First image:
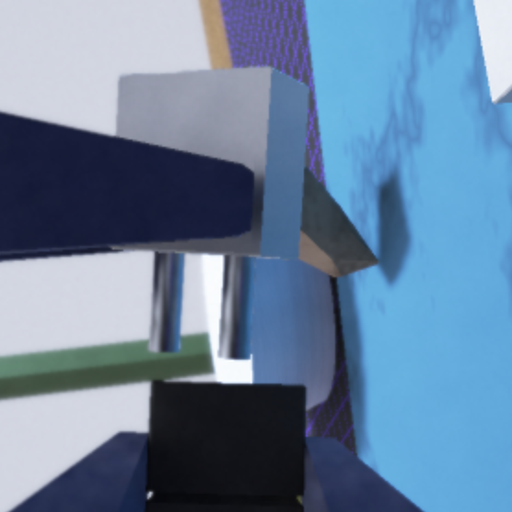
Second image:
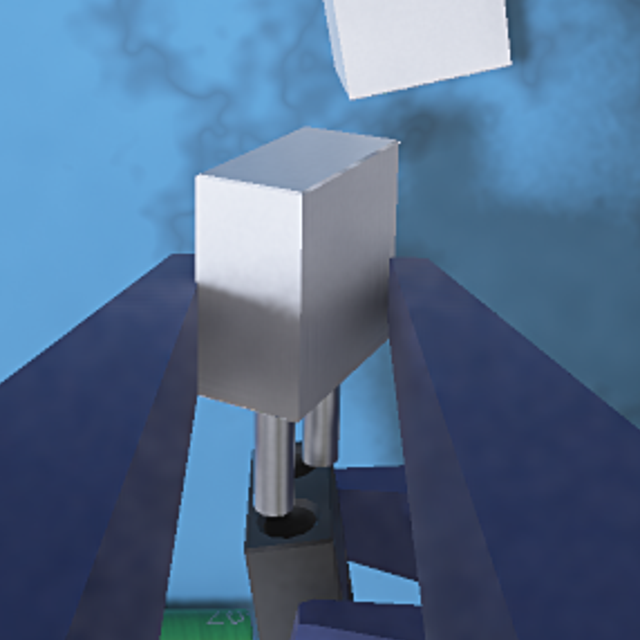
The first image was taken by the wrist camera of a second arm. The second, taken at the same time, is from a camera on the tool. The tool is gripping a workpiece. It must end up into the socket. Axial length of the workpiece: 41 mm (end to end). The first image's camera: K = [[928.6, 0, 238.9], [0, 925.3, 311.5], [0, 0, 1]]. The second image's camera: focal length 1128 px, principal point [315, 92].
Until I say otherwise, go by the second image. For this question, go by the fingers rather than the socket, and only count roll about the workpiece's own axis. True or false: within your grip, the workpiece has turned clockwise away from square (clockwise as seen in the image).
True
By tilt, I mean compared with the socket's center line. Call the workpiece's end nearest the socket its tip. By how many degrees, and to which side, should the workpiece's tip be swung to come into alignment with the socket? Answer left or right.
9.1 degrees, right
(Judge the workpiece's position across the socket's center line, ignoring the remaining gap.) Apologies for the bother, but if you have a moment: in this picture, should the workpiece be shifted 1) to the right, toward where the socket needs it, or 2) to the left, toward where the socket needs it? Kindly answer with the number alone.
2
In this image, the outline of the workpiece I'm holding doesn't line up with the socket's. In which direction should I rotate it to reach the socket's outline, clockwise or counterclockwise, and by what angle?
Counterclockwise, 27.7°.
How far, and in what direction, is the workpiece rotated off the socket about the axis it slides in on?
27.7 degrees clockwise
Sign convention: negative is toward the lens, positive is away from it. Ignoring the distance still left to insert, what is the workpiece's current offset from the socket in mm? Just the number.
-4.8
